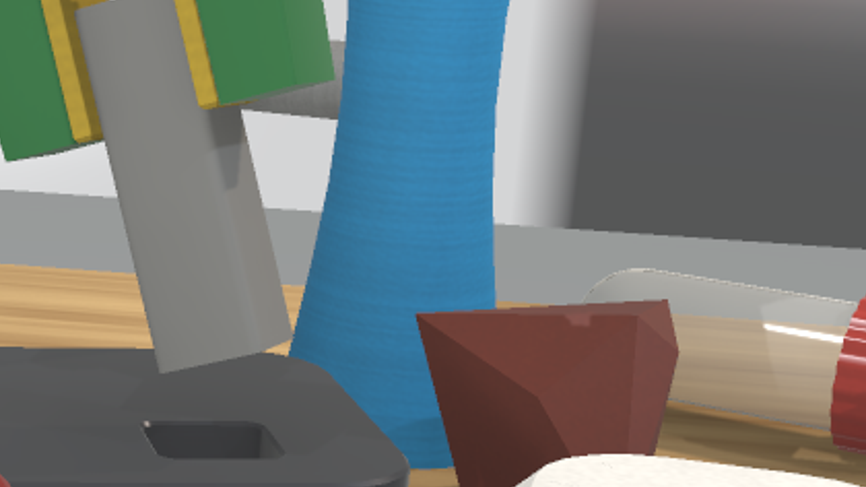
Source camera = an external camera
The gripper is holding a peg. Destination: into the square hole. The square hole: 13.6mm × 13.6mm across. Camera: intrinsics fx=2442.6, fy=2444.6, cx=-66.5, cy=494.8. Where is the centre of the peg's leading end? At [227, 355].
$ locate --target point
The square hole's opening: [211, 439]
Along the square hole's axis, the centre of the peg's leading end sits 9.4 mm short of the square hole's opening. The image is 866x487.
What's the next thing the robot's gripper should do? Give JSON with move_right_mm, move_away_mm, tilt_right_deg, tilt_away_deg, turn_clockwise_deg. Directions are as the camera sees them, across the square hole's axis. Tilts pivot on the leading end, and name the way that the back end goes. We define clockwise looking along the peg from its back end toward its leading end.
{"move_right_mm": -1.0, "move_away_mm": -0.8, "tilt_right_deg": 17, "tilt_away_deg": -11, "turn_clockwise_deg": -31}

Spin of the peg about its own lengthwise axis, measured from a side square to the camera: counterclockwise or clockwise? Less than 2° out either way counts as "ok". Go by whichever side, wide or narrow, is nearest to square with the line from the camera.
clockwise

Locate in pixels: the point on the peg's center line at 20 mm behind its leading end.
[185, 176]

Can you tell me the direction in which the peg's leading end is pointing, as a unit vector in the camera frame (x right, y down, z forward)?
[0.24, 0.97, 0.09]

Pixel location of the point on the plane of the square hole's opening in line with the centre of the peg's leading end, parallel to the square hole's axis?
[221, 438]

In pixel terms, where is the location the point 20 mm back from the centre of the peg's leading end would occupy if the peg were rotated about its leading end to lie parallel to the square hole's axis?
[240, 174]

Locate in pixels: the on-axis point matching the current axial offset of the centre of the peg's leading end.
[217, 356]
